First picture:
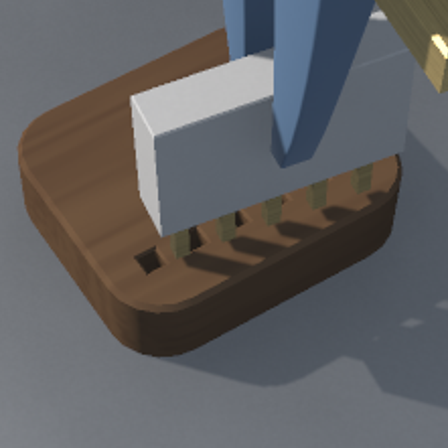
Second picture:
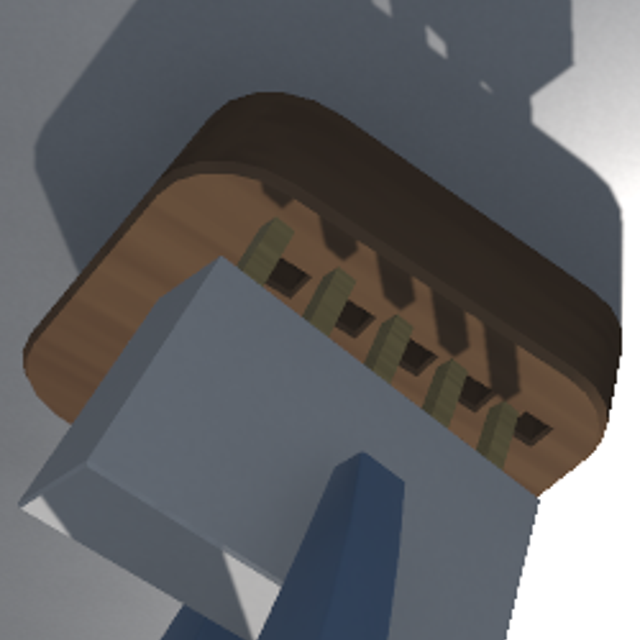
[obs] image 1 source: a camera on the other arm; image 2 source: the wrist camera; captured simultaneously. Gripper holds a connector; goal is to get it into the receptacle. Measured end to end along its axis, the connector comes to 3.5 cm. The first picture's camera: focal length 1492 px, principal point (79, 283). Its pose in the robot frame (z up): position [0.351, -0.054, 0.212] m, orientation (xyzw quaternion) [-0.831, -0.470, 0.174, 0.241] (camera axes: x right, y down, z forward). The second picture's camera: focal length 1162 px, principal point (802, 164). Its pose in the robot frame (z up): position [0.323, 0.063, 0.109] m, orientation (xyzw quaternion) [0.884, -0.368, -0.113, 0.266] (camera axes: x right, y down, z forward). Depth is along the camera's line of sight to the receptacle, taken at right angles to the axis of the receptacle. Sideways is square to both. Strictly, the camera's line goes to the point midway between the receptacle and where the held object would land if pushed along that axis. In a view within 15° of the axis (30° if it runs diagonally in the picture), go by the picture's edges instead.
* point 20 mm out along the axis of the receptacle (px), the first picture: (237, 139)
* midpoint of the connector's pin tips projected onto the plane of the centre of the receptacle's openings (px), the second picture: (402, 314)
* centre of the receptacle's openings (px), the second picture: (411, 356)
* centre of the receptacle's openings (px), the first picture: (234, 217)
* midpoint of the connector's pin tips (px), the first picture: (271, 218)
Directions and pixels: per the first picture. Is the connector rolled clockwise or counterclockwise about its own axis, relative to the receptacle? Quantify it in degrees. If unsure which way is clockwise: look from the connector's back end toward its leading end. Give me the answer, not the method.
9 degrees clockwise
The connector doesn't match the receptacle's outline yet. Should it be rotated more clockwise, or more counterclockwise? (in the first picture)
It should be rotated more counterclockwise.
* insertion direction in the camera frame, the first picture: [0.06, 0.56, 0.82]
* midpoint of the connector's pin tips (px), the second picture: (397, 325)
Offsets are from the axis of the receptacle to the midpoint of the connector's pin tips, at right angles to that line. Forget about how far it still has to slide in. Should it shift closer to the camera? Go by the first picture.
No
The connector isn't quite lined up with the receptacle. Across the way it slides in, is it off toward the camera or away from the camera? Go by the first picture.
toward
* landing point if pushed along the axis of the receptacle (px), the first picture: (270, 224)
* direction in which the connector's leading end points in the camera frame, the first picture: [0.09, 0.58, 0.81]
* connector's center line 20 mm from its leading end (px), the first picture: (272, 137)
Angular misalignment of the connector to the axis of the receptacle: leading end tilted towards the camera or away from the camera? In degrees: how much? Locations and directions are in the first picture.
1 degree towards
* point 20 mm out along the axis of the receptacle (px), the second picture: (351, 500)
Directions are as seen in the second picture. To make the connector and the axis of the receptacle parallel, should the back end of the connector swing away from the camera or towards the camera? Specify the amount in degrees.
2 degrees towards
